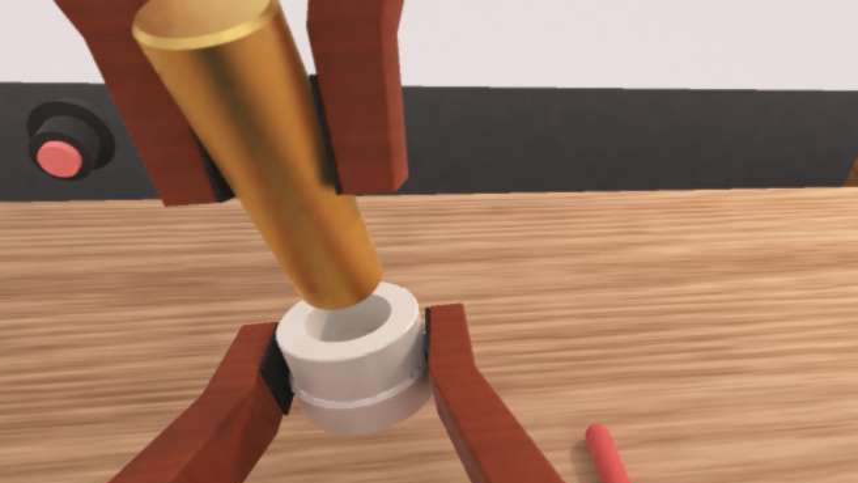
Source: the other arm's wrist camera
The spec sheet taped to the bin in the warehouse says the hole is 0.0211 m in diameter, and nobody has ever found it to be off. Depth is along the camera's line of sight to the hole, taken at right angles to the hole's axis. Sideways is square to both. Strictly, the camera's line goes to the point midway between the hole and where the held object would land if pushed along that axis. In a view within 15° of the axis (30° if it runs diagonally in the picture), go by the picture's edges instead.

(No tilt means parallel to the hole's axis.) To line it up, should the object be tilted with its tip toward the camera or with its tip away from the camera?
Tilt it 17° with its tip toward the camera.

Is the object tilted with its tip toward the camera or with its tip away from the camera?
It's tilted 17° with its tip away from the camera.

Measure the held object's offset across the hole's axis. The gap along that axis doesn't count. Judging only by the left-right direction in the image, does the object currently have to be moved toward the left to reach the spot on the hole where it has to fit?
Yes

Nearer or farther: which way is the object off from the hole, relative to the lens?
Nearer

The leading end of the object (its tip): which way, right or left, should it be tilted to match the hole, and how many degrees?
Left, 7°
